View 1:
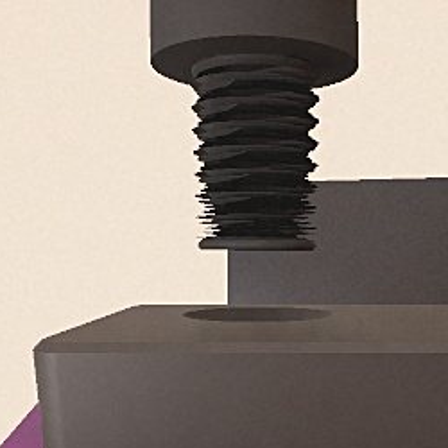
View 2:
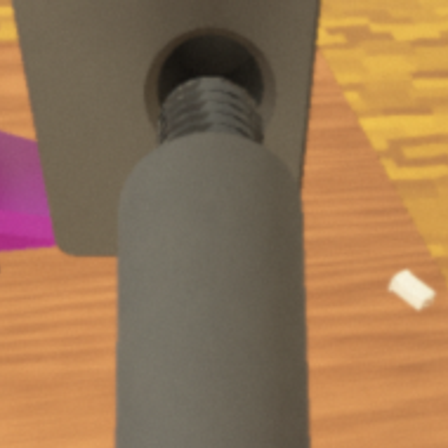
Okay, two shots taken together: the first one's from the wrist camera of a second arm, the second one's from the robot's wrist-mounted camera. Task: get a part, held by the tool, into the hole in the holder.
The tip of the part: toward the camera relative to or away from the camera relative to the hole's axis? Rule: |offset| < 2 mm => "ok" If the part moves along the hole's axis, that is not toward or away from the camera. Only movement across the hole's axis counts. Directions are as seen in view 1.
ok
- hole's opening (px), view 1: [259, 313]
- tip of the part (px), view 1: [257, 250]
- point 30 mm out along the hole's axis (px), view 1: [255, 64]
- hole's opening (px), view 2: [210, 97]
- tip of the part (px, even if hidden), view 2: [209, 128]
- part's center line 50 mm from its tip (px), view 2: [211, 376]
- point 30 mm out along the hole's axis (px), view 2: [209, 222]
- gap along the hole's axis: 8 mm
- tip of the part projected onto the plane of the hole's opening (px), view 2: [209, 97]
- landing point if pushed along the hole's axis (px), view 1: [258, 313]

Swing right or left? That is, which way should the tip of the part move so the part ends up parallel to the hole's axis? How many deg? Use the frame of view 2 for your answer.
0°
